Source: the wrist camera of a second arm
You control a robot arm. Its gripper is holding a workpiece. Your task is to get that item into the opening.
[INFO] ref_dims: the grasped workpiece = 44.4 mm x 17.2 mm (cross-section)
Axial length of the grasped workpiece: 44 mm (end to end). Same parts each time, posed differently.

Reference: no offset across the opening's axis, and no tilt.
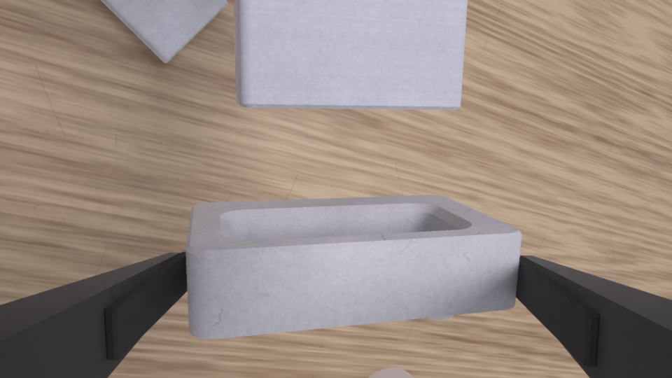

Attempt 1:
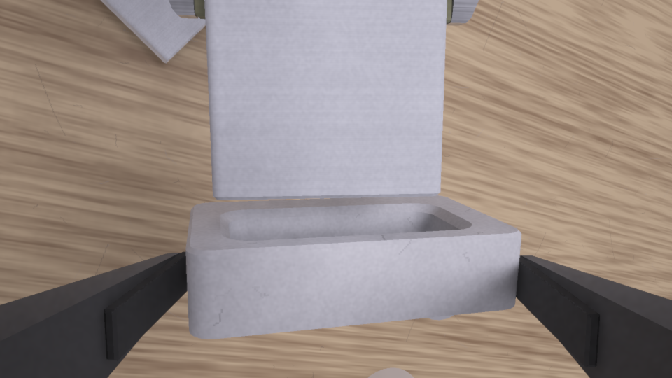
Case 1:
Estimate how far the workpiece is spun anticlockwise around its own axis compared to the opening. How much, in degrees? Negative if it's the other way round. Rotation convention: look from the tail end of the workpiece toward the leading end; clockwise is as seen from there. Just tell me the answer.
-8.8
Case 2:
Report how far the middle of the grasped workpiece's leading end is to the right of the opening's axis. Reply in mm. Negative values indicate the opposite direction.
-3.9
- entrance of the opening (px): (344,219)

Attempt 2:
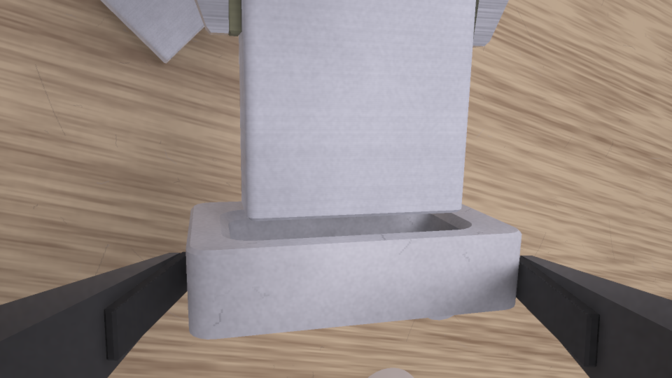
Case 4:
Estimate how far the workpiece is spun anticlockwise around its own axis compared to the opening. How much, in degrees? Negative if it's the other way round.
0.0
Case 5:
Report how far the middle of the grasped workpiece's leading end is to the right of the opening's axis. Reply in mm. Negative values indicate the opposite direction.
+1.2
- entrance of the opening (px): (344,219)

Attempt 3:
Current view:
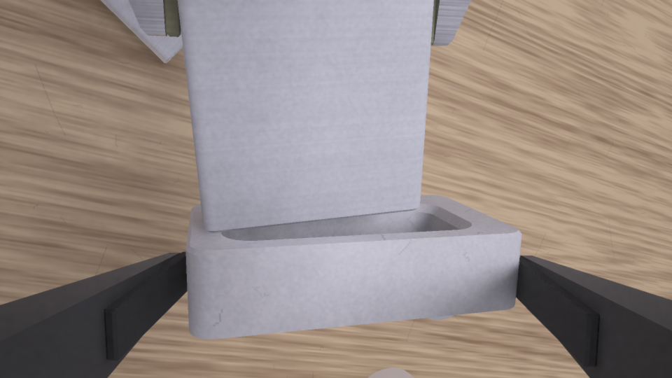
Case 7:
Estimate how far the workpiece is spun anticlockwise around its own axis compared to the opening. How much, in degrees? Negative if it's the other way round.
0.0
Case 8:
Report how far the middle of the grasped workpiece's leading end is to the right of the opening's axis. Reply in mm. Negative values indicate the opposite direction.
-7.3
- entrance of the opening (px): (344,219)

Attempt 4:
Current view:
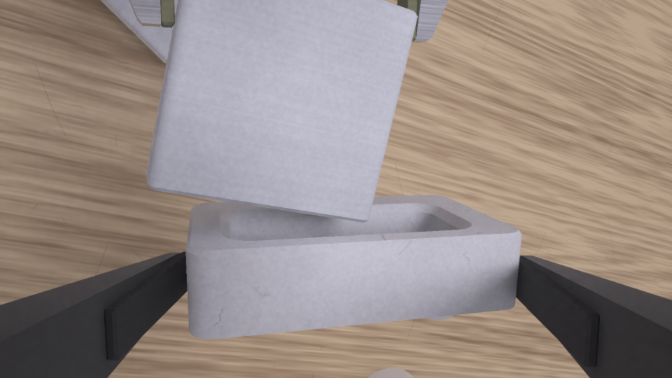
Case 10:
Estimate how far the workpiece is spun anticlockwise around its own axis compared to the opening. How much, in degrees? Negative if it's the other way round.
+6.6
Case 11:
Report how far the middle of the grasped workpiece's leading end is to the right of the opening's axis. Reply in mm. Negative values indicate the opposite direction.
-17.9
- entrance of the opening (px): (344,219)

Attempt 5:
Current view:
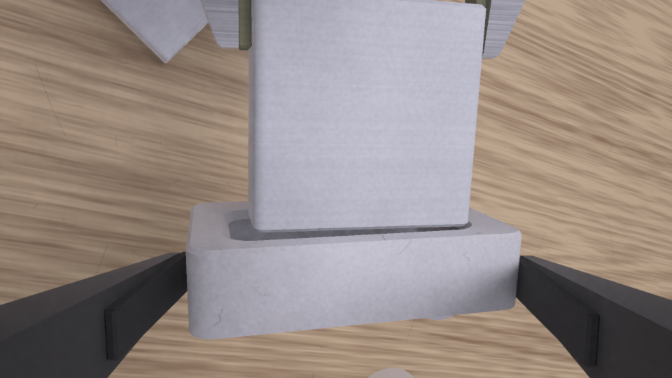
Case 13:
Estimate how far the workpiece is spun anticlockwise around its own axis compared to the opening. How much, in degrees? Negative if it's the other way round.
-0.6
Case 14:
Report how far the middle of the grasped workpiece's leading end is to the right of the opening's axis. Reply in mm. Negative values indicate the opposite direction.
+2.6
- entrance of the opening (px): (344,219)

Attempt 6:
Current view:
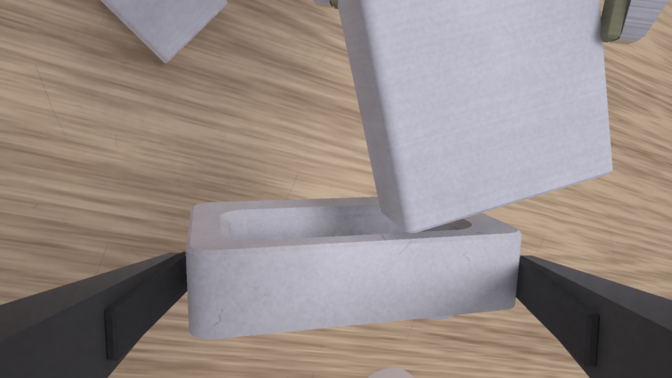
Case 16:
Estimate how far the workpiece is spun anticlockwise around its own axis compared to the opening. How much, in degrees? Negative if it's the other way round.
-1.4
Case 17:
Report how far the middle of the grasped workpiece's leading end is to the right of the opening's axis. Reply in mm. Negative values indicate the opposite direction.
+30.5
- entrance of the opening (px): (344,219)

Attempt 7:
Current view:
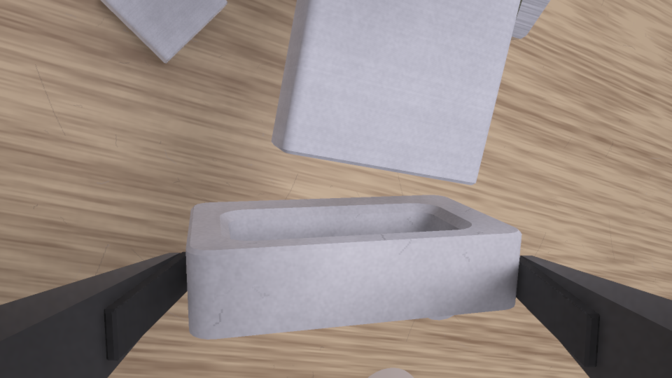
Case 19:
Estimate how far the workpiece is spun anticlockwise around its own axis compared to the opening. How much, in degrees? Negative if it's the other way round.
+1.7
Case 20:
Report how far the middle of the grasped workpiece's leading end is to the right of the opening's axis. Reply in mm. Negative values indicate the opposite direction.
+5.9
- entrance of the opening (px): (344,219)
